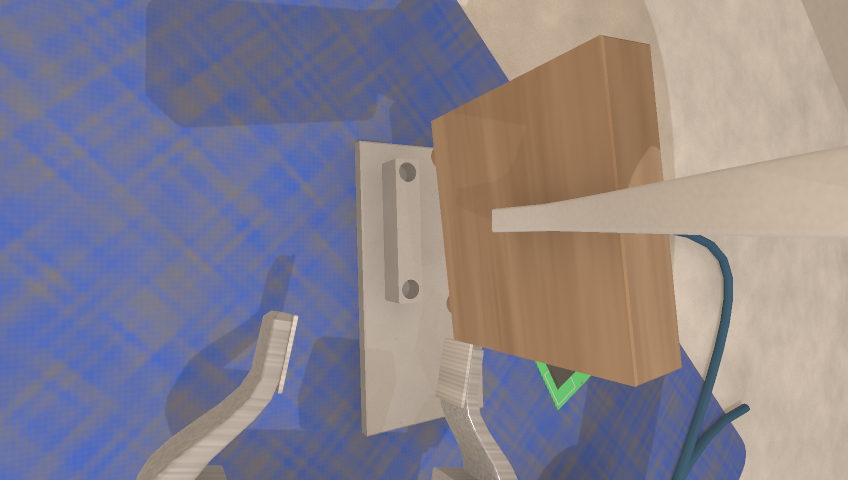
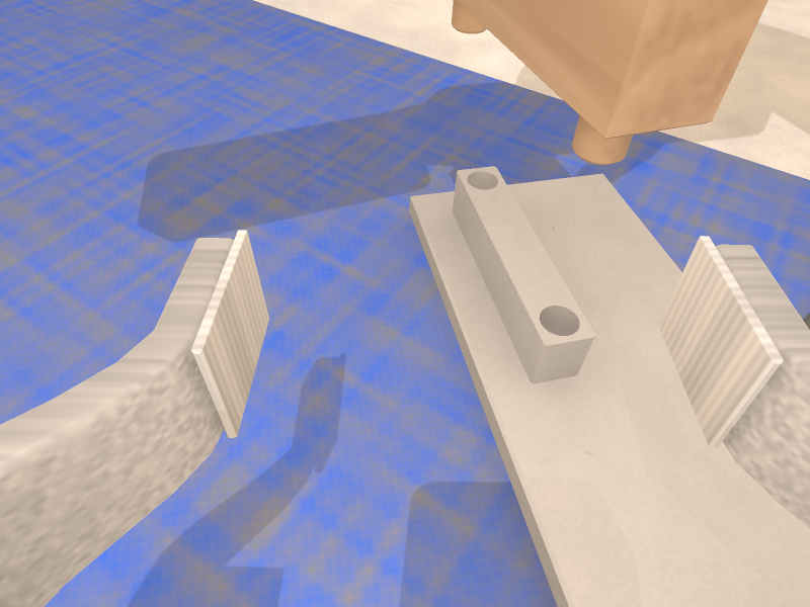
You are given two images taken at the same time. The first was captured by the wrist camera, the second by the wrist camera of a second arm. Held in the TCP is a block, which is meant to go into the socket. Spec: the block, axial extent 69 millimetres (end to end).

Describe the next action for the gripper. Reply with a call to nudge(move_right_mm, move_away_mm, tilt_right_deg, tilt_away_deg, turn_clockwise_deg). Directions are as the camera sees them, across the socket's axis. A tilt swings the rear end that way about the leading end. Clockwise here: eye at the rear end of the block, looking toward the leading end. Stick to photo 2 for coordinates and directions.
nudge(5.2, 4.2, 1, -1, 4)
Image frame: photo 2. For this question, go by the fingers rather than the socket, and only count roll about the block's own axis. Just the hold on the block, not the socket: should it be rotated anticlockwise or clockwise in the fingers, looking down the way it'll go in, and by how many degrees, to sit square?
Clockwise, 4°
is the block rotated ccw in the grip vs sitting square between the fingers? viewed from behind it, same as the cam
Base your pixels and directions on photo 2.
yes
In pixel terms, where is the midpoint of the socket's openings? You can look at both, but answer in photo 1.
[409, 230]
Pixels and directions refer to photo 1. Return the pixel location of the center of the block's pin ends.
[447, 230]
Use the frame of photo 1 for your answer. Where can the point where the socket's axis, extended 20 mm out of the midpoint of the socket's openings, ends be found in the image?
[435, 228]
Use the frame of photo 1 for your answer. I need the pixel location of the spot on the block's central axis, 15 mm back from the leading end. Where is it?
[475, 227]
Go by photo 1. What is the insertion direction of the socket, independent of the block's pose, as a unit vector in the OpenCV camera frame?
[-0.50, 0.02, 0.86]
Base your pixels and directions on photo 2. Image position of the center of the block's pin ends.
[523, 80]
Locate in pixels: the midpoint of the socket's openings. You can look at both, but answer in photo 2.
[516, 241]
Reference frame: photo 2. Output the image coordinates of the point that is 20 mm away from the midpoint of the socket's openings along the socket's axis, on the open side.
[534, 164]
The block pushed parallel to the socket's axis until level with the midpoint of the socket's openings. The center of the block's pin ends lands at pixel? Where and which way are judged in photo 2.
[490, 249]
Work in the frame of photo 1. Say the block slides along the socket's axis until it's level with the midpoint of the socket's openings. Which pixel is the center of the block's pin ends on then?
[394, 234]
